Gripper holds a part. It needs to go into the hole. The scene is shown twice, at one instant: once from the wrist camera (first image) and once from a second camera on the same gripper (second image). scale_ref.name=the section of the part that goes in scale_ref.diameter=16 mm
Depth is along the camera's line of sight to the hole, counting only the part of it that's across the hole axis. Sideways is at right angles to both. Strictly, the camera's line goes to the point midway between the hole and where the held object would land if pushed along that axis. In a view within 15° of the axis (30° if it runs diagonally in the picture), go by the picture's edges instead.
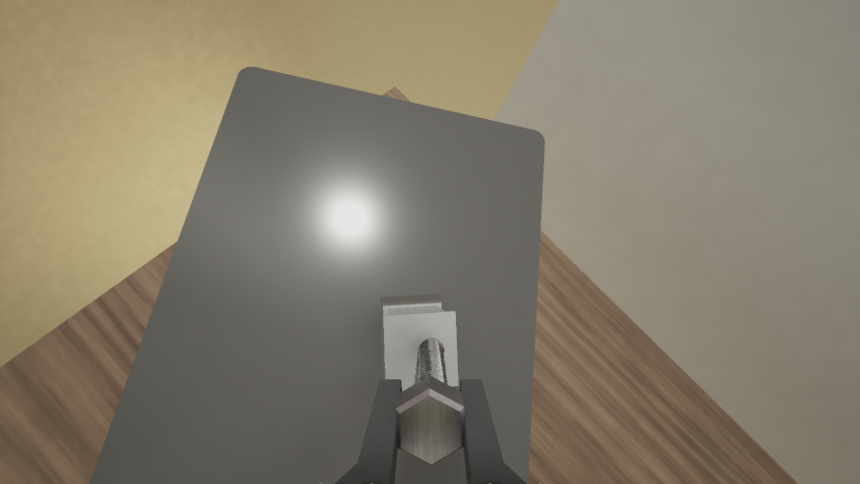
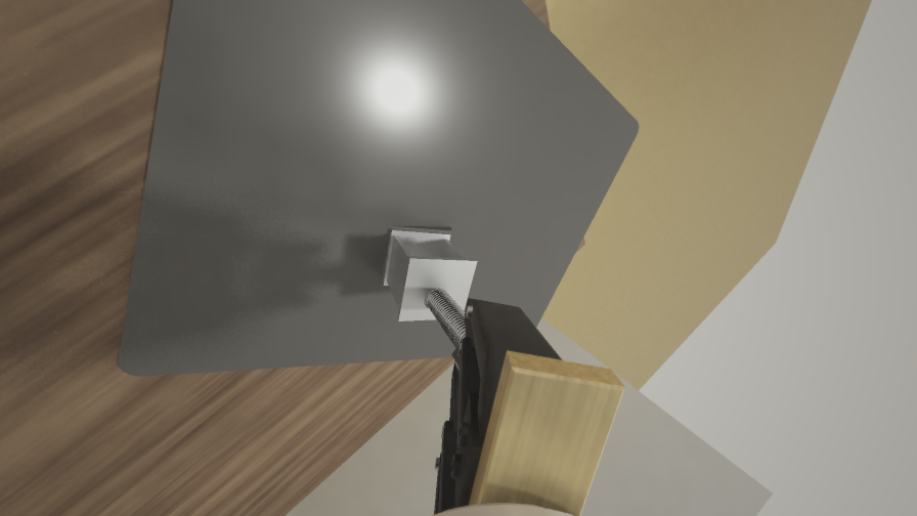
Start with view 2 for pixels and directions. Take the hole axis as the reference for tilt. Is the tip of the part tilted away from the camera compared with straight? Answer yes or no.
yes

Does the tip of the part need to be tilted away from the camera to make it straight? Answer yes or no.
no
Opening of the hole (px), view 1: (431, 350)
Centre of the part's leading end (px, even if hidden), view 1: (430, 351)
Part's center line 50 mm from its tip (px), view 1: (430, 390)
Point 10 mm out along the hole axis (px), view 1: (434, 355)
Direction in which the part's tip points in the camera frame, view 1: [0.00, -0.02, 1.00]
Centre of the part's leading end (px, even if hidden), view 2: (437, 299)
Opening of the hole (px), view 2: (436, 299)
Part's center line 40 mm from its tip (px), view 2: (459, 327)
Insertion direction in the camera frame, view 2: [-0.39, -0.44, 0.81]
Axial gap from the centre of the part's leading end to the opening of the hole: 1.9 mm
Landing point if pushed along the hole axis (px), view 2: (436, 298)
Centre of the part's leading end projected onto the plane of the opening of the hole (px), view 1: (430, 350)
